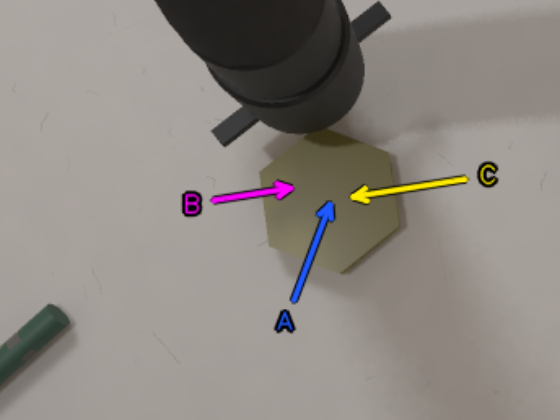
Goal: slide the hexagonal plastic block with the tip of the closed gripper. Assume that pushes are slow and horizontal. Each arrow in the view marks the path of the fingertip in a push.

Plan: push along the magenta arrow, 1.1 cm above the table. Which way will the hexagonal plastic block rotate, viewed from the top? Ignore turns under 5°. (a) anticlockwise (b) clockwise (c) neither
b
